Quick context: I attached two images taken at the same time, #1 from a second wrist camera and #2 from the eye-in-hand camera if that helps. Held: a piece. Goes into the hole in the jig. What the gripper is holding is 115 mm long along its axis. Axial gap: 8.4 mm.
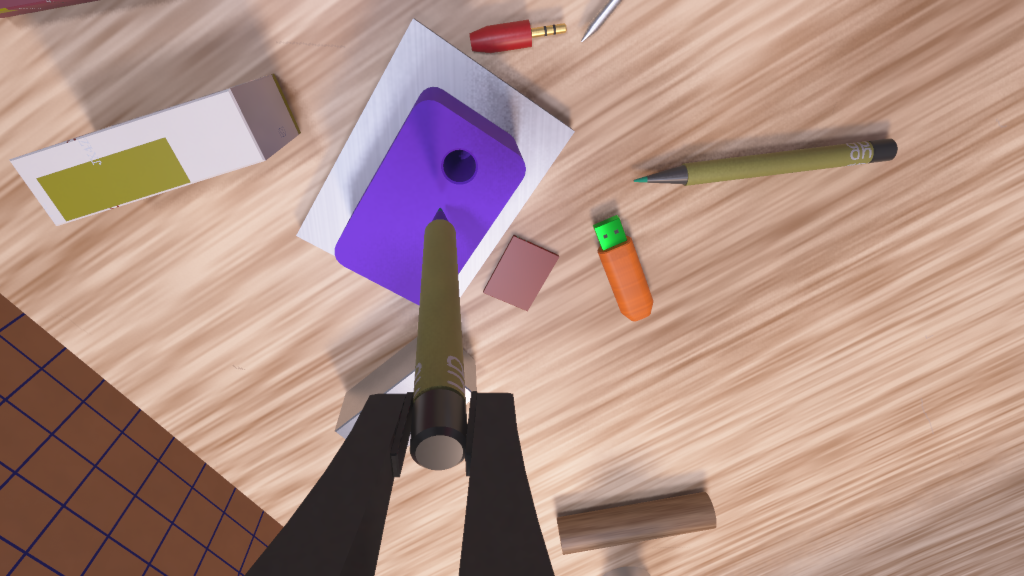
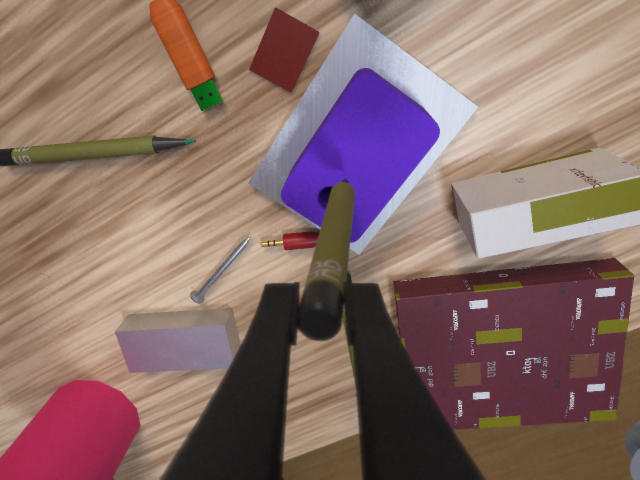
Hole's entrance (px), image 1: (459, 166)
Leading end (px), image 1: (440, 209)
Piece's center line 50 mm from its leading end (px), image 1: (440, 274)
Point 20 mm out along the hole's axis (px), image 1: (459, 182)
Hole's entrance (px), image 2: (330, 199)
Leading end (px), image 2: (345, 179)
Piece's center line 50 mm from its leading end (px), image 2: (338, 217)
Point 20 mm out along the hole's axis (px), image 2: (327, 214)
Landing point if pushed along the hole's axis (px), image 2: (346, 173)
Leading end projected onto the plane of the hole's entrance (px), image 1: (441, 201)
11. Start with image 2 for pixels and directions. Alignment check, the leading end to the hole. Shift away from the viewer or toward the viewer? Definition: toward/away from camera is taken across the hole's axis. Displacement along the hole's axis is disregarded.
Away
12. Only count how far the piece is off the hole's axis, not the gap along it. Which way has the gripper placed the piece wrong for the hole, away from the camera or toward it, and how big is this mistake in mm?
Toward the camera, 13.1 mm.
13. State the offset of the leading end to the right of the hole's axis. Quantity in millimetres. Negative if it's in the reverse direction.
+5.8
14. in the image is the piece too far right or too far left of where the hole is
too far right
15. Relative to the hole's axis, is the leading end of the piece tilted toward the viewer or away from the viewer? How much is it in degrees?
Away, 2°
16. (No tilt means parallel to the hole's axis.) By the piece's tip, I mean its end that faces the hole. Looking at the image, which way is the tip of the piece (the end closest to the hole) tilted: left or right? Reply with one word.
right
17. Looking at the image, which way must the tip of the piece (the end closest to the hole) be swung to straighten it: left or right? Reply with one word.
left
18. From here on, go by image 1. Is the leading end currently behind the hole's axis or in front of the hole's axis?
Behind
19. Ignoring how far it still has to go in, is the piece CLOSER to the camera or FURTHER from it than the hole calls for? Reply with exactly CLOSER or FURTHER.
FURTHER
